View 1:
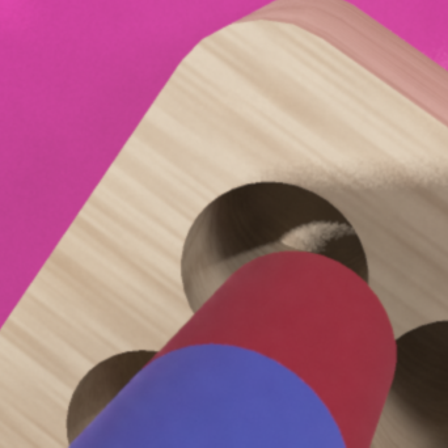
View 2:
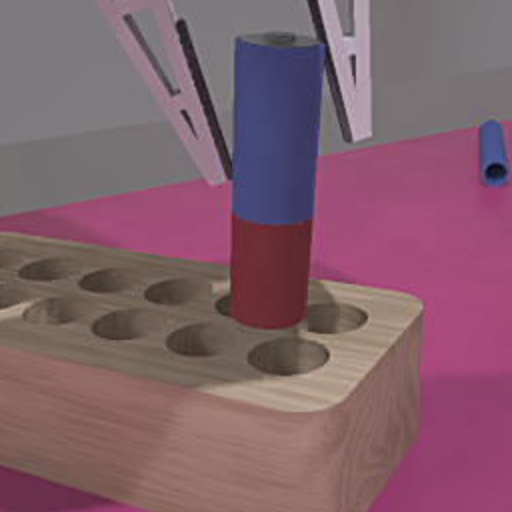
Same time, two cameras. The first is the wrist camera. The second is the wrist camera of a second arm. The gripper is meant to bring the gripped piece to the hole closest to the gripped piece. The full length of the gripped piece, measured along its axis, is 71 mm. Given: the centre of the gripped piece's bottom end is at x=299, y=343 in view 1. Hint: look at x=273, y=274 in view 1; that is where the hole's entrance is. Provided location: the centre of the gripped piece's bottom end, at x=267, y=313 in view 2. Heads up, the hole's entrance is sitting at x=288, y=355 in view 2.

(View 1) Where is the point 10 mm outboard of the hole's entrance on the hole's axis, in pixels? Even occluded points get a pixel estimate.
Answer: x=259, y=303

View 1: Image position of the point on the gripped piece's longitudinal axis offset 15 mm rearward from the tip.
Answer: x=266, y=398

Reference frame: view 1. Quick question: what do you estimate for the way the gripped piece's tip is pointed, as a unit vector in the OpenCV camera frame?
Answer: [0.30, -0.10, 0.95]

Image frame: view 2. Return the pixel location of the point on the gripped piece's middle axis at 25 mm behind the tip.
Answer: x=271, y=225

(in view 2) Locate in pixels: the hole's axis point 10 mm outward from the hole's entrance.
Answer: x=287, y=322

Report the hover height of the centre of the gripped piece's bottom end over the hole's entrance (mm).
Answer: 12 mm

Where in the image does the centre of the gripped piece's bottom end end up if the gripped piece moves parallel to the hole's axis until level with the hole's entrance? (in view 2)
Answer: x=269, y=351

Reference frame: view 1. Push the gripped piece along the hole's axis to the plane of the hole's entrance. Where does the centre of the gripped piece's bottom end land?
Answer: x=312, y=305

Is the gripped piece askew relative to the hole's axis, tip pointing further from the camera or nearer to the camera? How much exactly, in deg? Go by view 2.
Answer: Further, 2 degrees

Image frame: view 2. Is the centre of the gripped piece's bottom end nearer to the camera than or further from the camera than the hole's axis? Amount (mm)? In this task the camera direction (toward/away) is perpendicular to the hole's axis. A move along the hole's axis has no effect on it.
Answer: Further, 3 mm

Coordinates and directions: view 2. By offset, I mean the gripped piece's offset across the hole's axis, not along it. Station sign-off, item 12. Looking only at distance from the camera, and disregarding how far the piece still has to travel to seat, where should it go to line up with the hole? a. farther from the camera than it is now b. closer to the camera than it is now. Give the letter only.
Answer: b

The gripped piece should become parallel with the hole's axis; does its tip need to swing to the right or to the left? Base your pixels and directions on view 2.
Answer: Right

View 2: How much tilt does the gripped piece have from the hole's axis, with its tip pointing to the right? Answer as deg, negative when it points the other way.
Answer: -5

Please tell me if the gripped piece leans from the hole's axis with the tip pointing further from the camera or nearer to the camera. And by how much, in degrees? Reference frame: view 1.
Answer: 0 degrees

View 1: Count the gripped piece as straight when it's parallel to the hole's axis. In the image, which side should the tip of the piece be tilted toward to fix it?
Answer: Left

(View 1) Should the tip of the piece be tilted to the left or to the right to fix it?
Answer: The tip should be tilted to the left.
